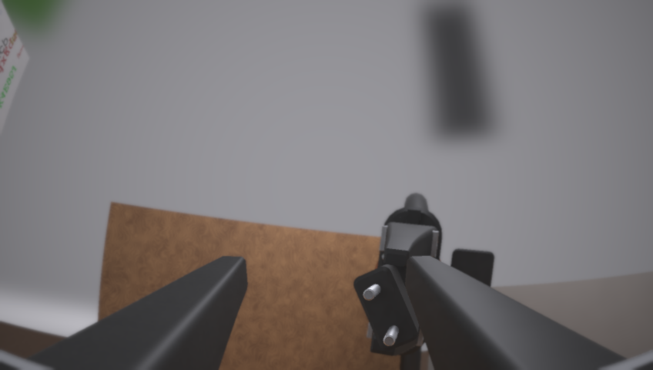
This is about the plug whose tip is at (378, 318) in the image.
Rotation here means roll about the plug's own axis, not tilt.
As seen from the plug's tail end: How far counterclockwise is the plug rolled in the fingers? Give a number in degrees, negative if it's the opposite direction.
-32
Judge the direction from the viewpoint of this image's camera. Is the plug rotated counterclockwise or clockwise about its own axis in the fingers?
Counterclockwise
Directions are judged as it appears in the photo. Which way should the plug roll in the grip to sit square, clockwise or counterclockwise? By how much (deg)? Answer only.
Clockwise, 32°
